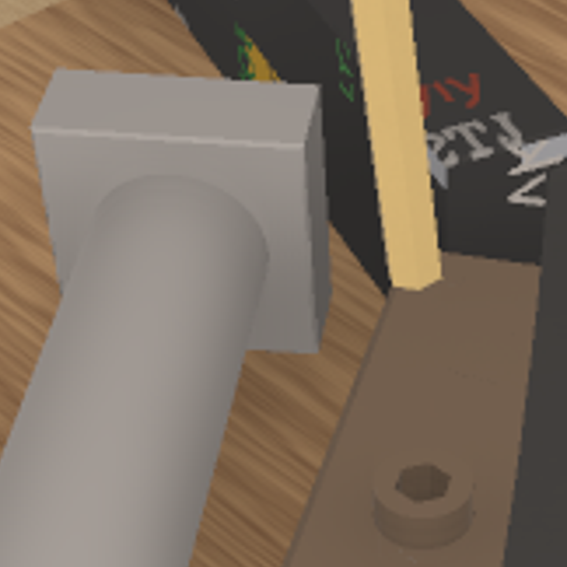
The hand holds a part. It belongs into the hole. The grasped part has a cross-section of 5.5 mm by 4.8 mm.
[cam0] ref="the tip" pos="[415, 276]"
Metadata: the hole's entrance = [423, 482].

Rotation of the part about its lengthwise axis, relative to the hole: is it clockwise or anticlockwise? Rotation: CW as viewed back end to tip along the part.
anticlockwise
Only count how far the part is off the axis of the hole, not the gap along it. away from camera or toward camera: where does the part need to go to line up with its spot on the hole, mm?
away from camera, 1.3 mm
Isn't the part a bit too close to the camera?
Yes
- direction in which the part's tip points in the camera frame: [0.05, 0.75, 0.66]
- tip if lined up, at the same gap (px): [418, 268]
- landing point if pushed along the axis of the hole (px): [419, 491]
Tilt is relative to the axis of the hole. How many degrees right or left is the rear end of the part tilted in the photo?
5° left.
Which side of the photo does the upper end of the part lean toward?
The left.
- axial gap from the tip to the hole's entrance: 29.0 mm
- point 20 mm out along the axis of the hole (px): [420, 339]
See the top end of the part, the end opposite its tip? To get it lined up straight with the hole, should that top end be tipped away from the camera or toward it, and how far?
Toward the camera, 3 degrees.
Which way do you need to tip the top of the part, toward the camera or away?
toward
